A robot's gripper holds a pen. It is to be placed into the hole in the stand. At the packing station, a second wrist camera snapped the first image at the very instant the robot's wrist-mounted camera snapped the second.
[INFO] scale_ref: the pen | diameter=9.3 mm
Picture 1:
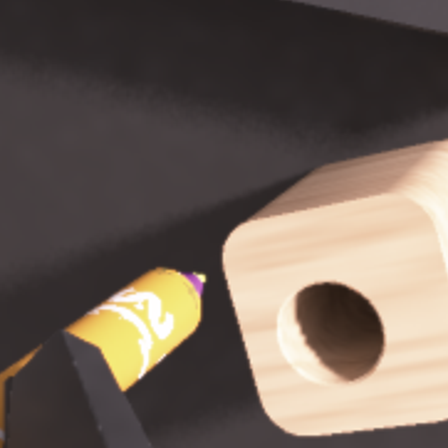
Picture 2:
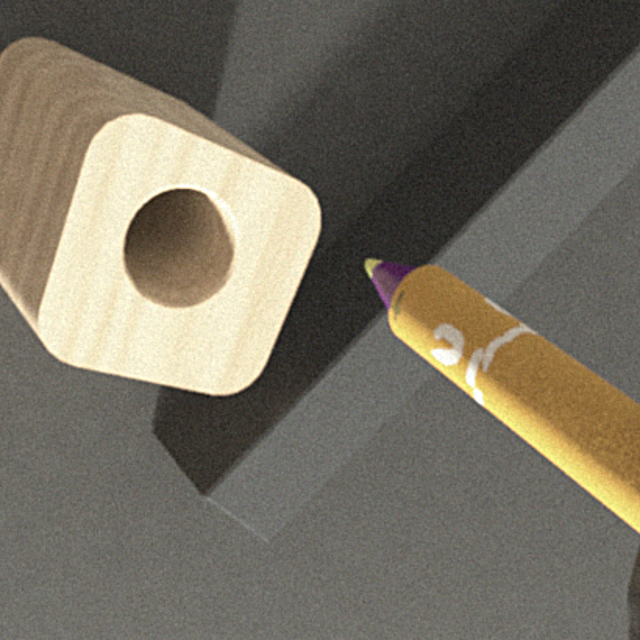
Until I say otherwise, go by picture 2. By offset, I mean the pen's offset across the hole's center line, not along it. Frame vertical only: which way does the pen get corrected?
Toward the bottom
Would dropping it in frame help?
Yes
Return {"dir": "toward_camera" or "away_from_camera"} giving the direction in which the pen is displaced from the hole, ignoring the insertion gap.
{"dir": "away_from_camera"}
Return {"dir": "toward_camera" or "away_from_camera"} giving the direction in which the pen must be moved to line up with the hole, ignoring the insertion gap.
{"dir": "toward_camera"}
